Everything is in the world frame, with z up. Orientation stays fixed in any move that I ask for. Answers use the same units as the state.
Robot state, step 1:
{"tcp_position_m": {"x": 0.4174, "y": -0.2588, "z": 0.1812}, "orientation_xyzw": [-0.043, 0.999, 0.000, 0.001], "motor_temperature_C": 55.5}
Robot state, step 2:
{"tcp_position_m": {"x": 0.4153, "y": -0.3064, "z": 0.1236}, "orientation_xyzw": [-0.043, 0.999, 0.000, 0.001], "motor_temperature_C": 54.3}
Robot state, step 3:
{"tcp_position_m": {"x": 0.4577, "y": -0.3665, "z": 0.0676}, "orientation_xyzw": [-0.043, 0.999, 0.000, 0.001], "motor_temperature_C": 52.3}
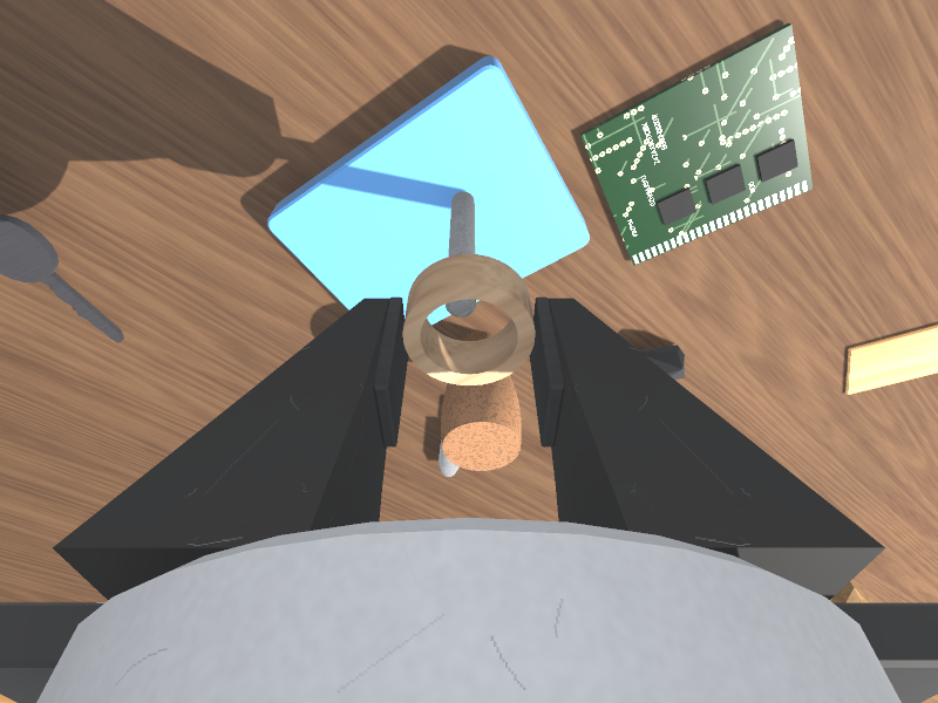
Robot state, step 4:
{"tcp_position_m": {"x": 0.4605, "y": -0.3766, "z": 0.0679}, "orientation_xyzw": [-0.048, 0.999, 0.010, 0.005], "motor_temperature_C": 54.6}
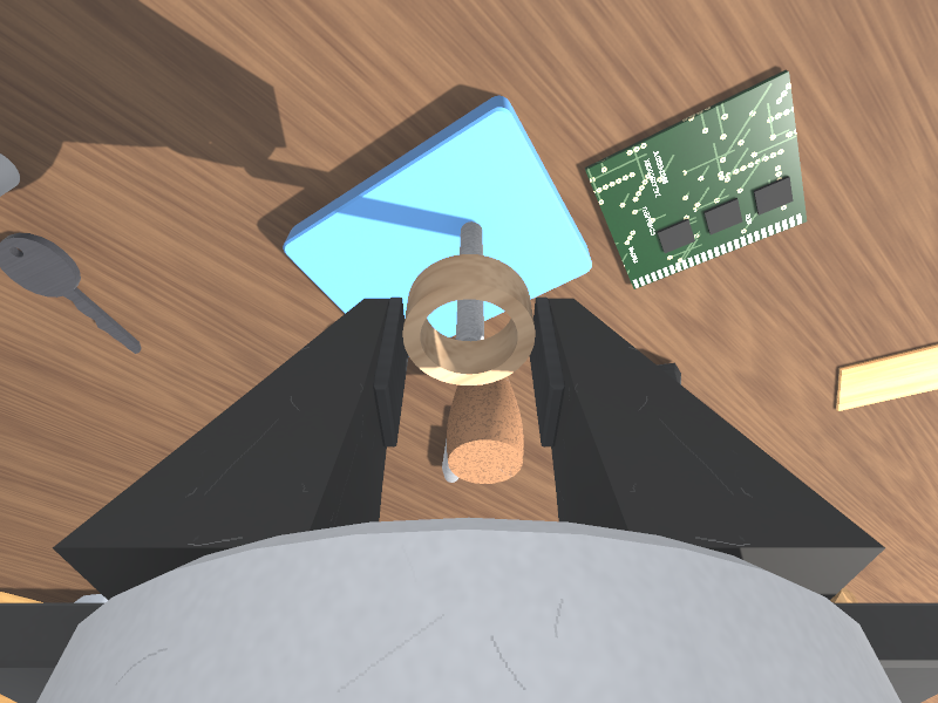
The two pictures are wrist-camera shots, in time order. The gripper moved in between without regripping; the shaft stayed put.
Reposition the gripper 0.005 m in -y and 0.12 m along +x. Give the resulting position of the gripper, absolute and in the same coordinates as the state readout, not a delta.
{"x": 0.5805, "y": -0.3816, "z": 0.0679}
